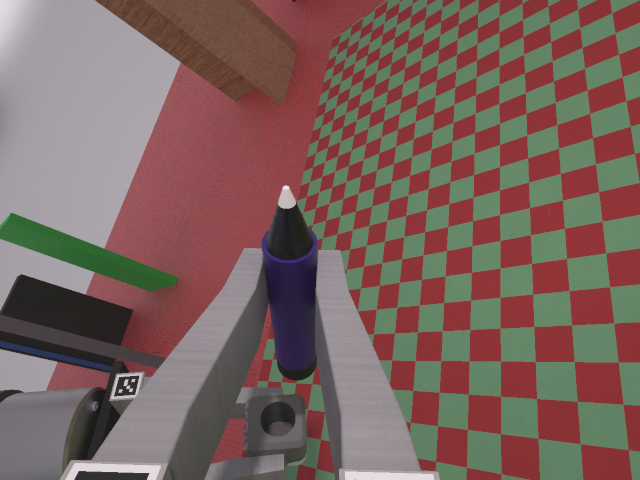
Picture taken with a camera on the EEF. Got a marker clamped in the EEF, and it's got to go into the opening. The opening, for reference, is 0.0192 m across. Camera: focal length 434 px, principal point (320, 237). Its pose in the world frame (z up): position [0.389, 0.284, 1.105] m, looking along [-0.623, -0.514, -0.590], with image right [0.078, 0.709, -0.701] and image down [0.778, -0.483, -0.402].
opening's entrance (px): (278, 418)
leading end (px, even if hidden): (297, 362)
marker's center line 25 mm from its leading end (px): (295, 332)
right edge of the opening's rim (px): (295, 417)
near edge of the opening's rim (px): (278, 436)
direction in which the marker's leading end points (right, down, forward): [-0.01, 0.70, 0.72]
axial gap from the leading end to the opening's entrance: 60 mm
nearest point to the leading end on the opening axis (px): (274, 362)
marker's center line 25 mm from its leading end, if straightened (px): (297, 331)
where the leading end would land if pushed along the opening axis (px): (297, 419)
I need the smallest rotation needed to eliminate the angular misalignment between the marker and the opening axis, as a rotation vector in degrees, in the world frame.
[-2, -1, 1]
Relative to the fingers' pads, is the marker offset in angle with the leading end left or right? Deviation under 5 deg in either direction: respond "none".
none
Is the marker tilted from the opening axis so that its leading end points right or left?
right
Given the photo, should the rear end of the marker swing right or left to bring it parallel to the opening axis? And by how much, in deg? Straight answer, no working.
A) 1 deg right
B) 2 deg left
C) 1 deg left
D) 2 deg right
D
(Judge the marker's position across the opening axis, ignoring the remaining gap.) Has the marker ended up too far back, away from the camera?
No
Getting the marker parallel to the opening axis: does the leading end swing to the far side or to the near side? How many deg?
1 deg to the near side
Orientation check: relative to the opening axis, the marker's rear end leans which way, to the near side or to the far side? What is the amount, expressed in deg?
1 deg to the near side
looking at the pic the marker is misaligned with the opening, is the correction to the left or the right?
to the left
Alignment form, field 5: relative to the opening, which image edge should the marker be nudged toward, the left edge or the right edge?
Left edge
